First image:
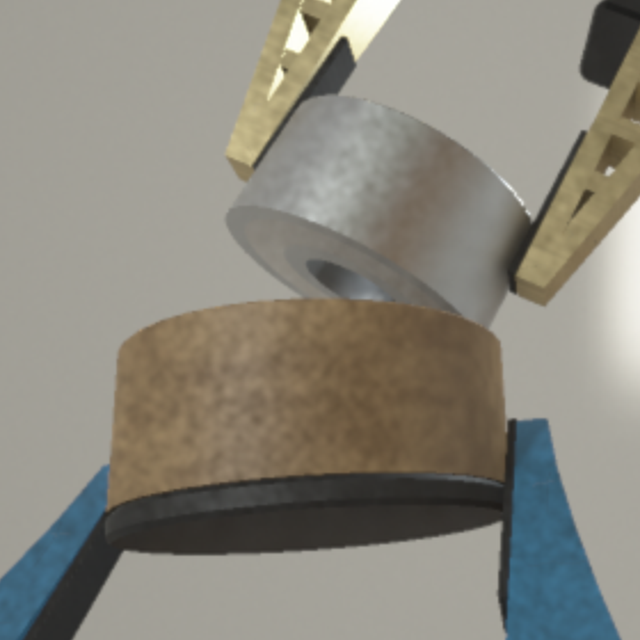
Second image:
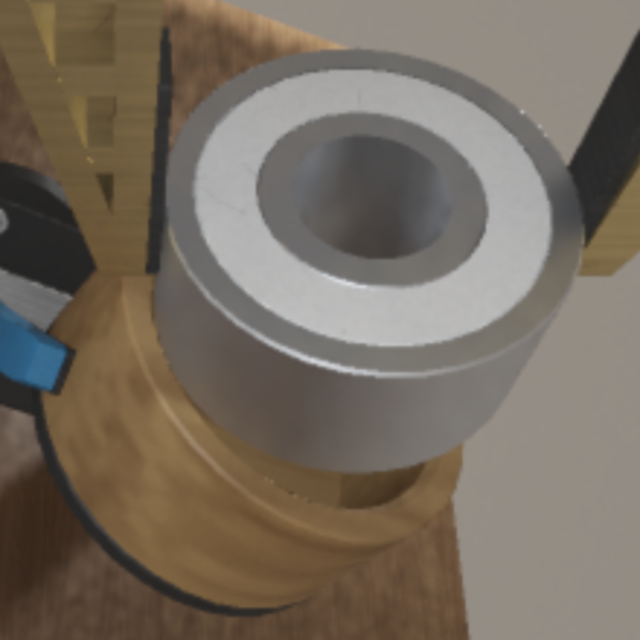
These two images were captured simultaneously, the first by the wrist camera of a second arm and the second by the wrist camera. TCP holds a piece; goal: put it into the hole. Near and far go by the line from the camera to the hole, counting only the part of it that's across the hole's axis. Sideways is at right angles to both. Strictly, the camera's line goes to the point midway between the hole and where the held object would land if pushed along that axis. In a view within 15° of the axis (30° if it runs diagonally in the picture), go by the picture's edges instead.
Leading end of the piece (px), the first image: (353, 288)
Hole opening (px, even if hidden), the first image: (320, 356)
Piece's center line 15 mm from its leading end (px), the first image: (402, 206)
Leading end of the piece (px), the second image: (336, 307)
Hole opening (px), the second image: (304, 347)
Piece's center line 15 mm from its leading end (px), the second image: (362, 223)
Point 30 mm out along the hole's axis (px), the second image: (483, 194)
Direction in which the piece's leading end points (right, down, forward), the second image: [0.00, 0.53, 0.85]
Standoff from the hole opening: 11 mm
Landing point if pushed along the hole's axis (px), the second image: (278, 357)
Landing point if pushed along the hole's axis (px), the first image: (354, 359)
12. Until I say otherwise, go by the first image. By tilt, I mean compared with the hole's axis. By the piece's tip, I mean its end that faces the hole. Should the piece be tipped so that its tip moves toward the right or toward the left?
Its tip should move toward the right.
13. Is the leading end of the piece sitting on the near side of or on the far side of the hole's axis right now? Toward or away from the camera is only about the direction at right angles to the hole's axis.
Far side
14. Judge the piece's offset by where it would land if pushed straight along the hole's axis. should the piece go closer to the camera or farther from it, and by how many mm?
closer to the camera, 2 mm
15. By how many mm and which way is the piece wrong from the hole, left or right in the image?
5 mm right
